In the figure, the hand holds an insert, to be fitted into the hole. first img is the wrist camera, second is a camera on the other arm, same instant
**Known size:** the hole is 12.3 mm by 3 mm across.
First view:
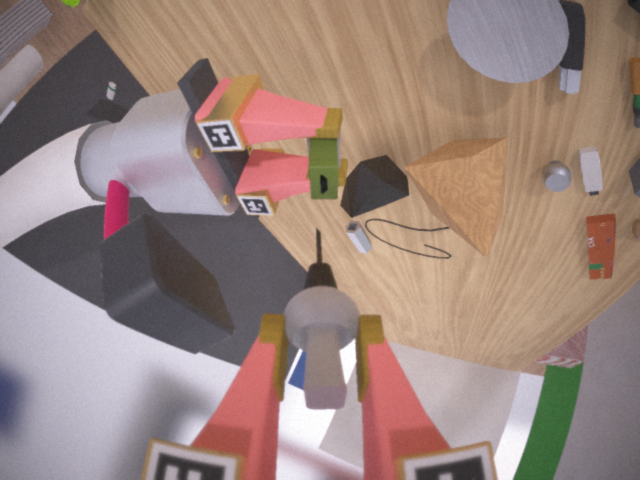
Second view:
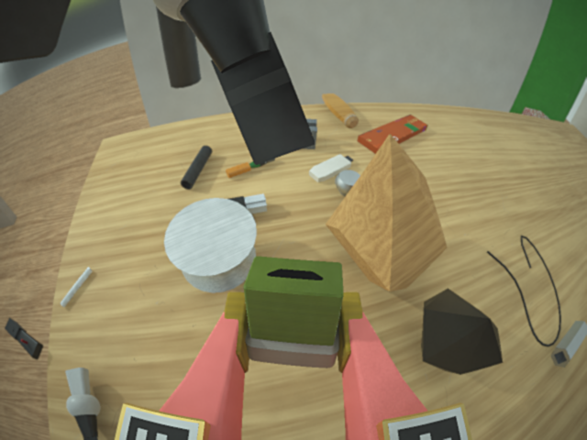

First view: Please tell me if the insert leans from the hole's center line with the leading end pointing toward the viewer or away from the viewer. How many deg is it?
23° away
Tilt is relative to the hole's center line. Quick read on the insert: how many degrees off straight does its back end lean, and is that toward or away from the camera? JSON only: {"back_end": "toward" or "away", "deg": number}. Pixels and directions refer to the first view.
{"back_end": "toward", "deg": 23}
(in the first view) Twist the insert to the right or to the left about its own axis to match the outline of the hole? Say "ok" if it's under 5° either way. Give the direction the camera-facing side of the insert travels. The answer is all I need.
ok
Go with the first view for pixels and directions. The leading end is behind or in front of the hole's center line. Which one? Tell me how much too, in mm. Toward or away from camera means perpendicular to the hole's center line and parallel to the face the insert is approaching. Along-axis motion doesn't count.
2.0 mm in front
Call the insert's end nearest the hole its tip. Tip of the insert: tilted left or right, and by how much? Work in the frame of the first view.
Left by 2°
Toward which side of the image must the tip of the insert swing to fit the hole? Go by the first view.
Right
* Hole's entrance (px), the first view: (324, 184)
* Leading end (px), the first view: (318, 239)
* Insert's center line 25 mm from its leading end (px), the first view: (320, 292)
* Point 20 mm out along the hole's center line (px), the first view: (323, 226)
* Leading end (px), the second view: (285, 154)
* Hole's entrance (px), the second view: (295, 274)
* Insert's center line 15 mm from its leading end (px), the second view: (251, 71)
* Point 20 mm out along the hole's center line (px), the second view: (297, 188)
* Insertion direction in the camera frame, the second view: [-0.02, 0.88, 0.48]
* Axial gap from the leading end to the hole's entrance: 26.9 mm
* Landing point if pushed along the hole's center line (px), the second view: (284, 278)
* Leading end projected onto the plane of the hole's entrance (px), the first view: (319, 181)
